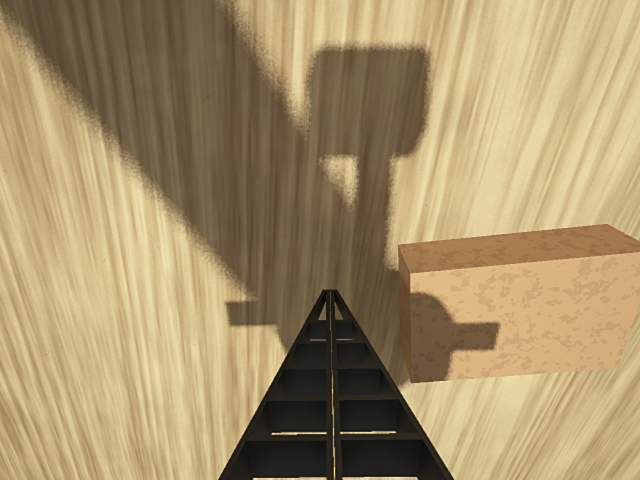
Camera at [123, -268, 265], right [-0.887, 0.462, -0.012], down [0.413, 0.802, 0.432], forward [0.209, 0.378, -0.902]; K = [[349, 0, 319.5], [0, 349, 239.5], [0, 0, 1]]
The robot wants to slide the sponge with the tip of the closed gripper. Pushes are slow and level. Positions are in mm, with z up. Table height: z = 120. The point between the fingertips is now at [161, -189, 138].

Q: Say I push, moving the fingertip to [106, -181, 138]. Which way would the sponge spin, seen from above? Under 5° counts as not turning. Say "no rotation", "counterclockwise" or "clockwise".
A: clockwise

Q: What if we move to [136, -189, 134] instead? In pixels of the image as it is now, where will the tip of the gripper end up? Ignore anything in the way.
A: [381, 268]
